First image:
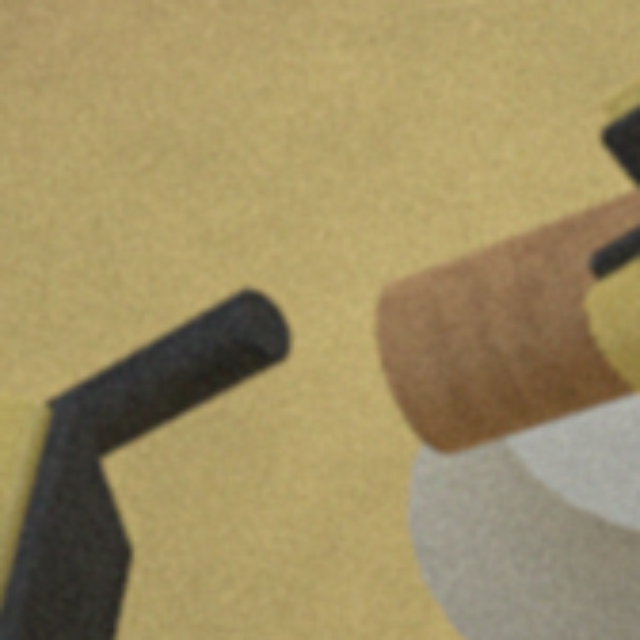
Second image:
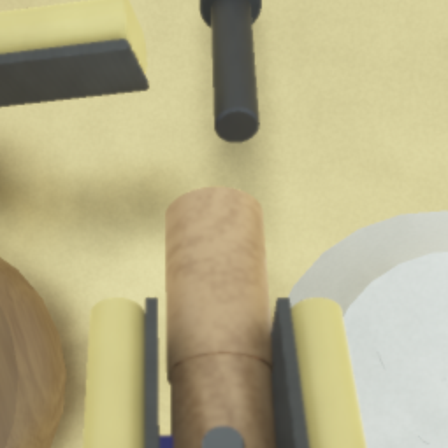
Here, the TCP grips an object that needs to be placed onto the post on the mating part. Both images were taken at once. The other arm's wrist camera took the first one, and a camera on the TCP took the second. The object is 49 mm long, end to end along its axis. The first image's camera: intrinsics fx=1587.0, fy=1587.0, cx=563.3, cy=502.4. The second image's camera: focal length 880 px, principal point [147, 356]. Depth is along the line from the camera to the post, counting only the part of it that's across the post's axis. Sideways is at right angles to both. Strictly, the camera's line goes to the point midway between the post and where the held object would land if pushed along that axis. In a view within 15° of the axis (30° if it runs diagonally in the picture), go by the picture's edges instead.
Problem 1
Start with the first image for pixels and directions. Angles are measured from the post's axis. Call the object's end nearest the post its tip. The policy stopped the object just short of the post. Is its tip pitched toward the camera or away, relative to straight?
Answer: Its tip is pitched toward the camera.
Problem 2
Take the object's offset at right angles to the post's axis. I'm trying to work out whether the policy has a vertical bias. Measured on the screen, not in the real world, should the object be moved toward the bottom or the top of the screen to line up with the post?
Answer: Top
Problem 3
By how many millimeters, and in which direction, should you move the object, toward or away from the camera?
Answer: 0.9 mm toward the camera
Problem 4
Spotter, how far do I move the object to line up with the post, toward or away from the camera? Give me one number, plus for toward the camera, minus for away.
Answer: +0.9 mm
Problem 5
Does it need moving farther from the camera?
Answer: No.
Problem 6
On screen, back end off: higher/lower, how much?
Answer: Lower, 7°
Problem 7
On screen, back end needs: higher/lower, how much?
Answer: Higher, 7°
